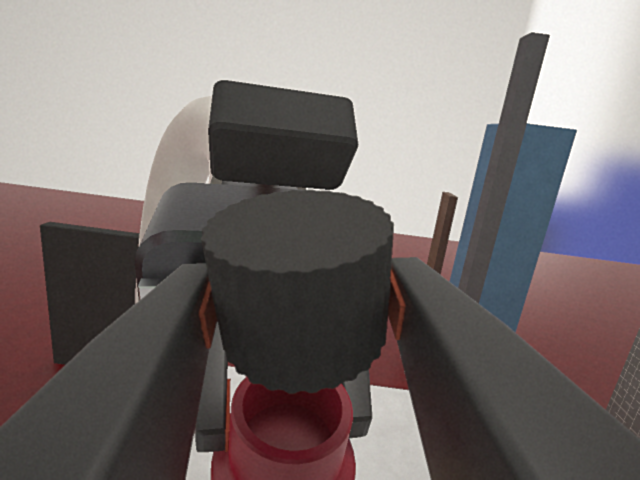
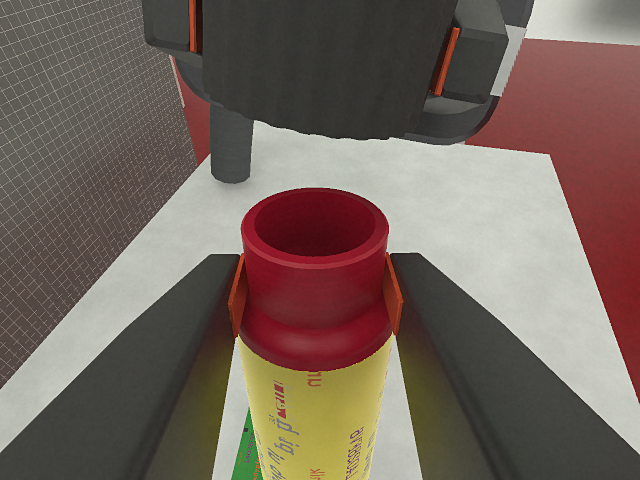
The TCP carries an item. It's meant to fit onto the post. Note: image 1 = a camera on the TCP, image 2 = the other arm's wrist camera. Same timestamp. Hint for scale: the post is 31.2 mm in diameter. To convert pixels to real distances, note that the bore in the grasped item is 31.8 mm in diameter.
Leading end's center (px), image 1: (305, 326)
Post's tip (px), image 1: (293, 403)
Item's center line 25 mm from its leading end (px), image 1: (298, 227)
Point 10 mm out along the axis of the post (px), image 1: (297, 374)
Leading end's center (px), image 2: (313, 99)
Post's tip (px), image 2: (315, 219)
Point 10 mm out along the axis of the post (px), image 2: (314, 176)
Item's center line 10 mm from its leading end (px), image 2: (323, 34)
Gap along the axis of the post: 25 mm
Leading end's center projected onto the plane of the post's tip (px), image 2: (314, 219)
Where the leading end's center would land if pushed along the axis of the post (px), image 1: (293, 403)

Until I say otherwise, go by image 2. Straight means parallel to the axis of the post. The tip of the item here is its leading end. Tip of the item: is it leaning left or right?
Left.

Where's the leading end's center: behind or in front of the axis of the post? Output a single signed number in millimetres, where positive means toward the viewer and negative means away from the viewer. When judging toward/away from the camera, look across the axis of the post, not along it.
0

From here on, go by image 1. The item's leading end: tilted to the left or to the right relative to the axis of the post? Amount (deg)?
Right, 9°

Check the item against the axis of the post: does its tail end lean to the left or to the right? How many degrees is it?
Left, 9°
